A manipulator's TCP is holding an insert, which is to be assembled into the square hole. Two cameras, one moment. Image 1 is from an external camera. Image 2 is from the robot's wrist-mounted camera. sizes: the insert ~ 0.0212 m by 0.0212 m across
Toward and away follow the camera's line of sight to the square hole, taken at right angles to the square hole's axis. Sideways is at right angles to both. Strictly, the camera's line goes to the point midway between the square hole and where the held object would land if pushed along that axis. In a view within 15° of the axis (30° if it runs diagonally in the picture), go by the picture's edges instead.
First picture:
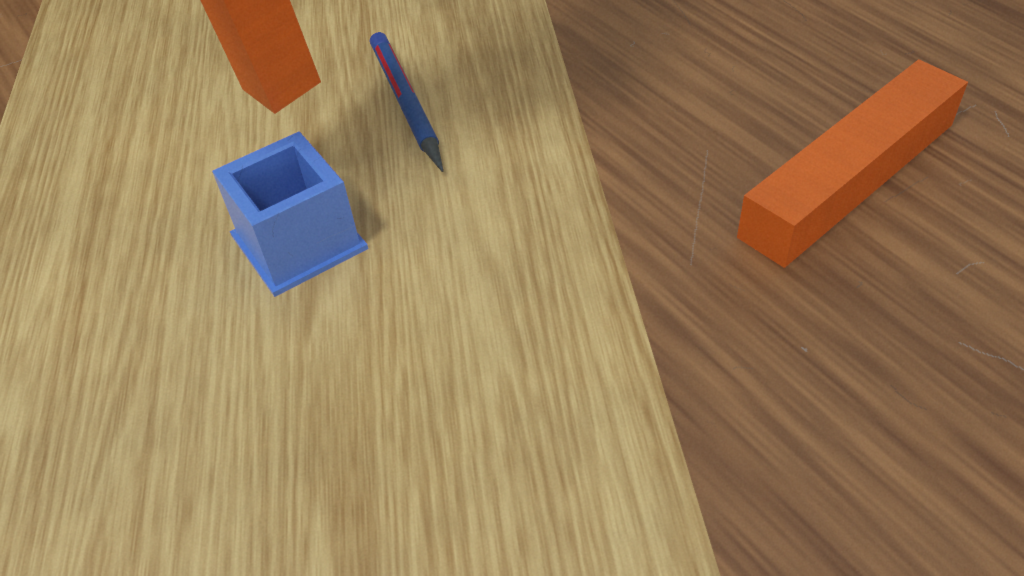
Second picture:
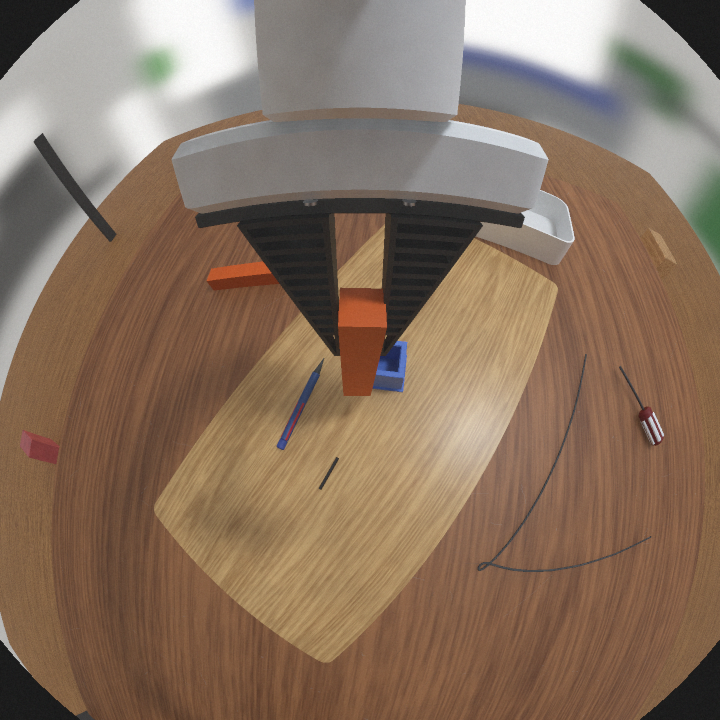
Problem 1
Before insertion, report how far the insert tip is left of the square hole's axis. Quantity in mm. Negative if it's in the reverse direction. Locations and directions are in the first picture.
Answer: -11.2
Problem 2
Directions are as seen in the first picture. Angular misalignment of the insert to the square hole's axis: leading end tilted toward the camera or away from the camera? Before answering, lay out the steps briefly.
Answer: Leading end at (281, 85)
30 mm back along its center line: (252, 18)
If it were straight, that would be at (260, 14)
The difference has a component of 1.9 px toward the camera
At about 1.59 px/mm, that's 1.9 / 1.59 = 1.2 mm
Its top leans asin(1.2 / 30) = 2° that way, so its leading end points away from the camera
=> Away
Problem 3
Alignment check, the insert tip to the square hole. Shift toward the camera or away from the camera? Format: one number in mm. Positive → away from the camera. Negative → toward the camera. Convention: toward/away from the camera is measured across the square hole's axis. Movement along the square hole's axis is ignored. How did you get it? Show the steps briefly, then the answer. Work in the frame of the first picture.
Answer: The first picture: leading end at (281, 85), square hole at (276, 175)
The second picture: leading end at (357, 383), square hole at (385, 357)
Let g be the gap along the axis, d the offset away from the first picture's camera, and s the offset to the right in the first picture
s ≈ 11.2 mm
In the first picture it looks 30.5 mm out along the axis: 0.77 g + 0.64 d - 0.01 s = 30.5
In the second picture it looks -21.5 mm out along the axis: 0.4 g - 0.86 d + 0.31 s = -21.5
Solving: g = 11.3 mm, d = 34.3 mm
=> -34.3
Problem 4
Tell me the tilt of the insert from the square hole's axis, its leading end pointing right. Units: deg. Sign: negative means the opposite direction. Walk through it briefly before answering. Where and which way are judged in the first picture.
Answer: Leading end at (281, 85)
30 mm back along its center line: (252, 18)
If it were straight, that would be at (260, 14)
The difference has a component of 8.3 px left
At about 2.97 px/mm, that's 8.3 / 2.97 = 2.8 mm
Its top leans asin(2.8 / 30) = 5° that way, so its leading end points right
=> 5
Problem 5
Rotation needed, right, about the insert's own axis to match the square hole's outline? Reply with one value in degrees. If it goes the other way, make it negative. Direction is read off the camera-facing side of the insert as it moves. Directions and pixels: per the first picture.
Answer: -9
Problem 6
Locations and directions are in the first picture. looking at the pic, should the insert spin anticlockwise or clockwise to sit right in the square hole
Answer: clockwise
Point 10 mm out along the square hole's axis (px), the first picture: (269, 153)
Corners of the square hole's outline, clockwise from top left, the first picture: (231, 171), (292, 143), (323, 179), (259, 209)
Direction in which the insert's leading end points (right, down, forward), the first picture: [0.13, 0.59, 0.79]
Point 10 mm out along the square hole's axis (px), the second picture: (386, 352)
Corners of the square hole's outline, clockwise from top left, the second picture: (373, 343), (401, 346), (398, 371), (370, 368)
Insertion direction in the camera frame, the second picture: [0.07, 0.40, 0.92]
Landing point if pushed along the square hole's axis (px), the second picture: (358, 387)
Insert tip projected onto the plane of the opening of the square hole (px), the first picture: (289, 110)
